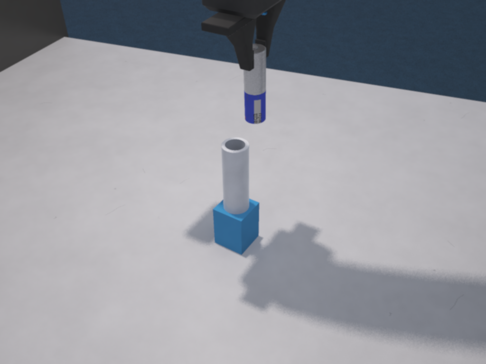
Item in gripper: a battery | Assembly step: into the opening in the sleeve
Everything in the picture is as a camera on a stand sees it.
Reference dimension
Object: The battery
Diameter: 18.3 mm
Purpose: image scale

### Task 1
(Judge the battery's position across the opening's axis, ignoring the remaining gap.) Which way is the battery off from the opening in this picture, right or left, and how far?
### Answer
Right, 18.1 mm

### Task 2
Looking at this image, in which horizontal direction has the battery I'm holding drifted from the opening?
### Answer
To the right.

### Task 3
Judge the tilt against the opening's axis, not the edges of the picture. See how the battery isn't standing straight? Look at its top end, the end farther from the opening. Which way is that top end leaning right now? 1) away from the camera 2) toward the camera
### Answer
2

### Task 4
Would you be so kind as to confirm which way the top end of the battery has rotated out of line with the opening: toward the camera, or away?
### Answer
Toward

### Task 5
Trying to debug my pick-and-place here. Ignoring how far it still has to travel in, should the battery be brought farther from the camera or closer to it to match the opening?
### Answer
Farther

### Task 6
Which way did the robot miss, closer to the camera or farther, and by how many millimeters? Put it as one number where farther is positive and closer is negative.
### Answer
-5.0 mm

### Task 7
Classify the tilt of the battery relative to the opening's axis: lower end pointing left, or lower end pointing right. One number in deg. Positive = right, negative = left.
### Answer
1
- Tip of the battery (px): (255, 118)
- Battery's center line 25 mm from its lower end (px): (254, 93)
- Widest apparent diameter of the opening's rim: 21 px
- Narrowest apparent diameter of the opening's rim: 11 px
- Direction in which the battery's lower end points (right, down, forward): [0.03, 0.77, 0.64]
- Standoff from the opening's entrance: 30.3 mm
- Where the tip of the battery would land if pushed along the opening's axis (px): (254, 147)
